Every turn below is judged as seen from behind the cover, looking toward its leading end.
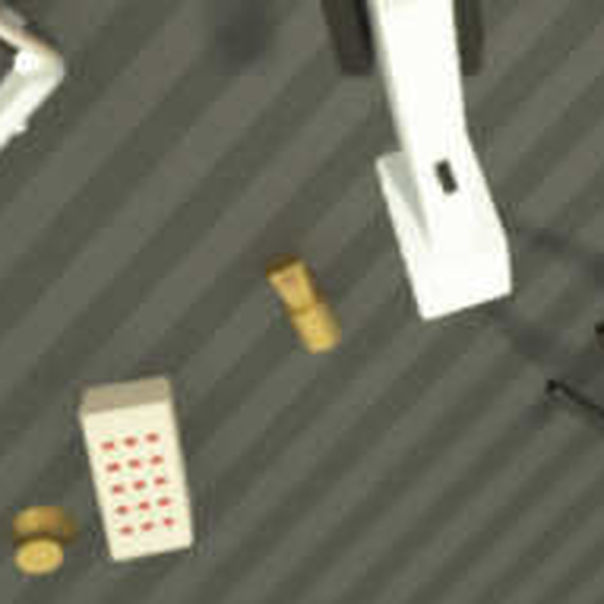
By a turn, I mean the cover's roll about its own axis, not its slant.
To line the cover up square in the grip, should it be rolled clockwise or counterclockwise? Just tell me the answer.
Clockwise

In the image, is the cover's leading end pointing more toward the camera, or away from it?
Away

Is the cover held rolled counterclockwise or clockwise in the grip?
Counterclockwise
